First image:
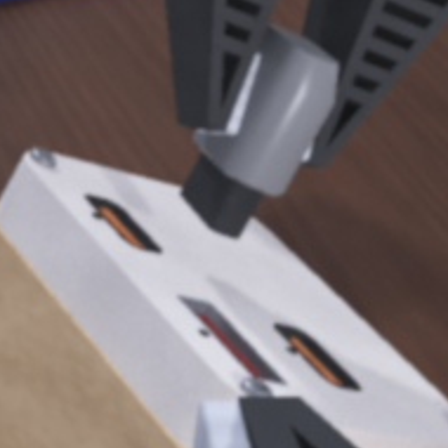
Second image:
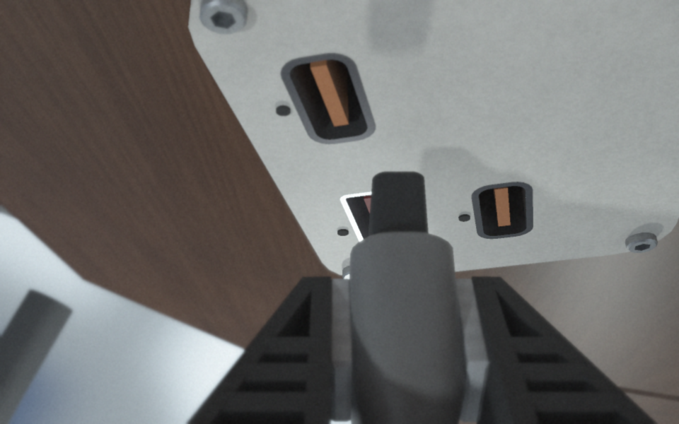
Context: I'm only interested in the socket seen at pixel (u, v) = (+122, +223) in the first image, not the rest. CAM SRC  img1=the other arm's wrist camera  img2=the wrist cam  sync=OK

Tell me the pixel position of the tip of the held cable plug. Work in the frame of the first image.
[208, 216]

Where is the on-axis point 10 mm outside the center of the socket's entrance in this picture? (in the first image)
[149, 177]

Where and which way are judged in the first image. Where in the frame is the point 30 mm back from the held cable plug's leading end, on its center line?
[290, 67]

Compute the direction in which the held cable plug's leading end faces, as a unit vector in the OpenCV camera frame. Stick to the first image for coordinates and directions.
[-0.40, 0.85, 0.35]

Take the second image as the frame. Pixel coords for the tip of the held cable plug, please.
[395, 204]

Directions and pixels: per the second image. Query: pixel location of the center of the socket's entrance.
[330, 102]

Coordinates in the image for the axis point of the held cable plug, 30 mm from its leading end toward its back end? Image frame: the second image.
[405, 421]

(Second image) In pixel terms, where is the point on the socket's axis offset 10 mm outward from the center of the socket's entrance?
[331, 166]

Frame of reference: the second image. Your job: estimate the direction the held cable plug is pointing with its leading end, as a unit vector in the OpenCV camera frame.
[0.00, -0.85, 0.52]

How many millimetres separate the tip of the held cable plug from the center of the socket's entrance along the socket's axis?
10 mm

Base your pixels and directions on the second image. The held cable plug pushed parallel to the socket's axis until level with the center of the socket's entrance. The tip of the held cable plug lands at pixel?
[391, 142]

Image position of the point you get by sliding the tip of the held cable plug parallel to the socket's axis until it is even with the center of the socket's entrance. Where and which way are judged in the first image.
[179, 263]

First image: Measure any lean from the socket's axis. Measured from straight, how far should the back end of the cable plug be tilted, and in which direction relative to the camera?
2°, toward the camera

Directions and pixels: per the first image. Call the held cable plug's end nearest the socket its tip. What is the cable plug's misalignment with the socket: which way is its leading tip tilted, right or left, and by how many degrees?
Right, 2 degrees

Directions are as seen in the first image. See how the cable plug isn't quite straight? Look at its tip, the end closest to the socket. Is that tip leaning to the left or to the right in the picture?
Right

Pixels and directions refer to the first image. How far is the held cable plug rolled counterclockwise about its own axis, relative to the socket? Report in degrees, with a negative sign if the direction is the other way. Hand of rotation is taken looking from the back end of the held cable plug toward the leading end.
-13

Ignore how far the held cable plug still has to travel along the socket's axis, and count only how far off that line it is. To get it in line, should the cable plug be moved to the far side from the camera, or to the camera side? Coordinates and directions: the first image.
To the far side from the camera, 4 mm.

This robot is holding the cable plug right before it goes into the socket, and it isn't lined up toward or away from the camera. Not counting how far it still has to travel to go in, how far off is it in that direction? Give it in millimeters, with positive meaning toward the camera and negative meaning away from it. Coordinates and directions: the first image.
+4 mm

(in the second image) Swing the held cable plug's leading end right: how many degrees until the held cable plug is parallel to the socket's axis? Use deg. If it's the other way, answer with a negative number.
-1
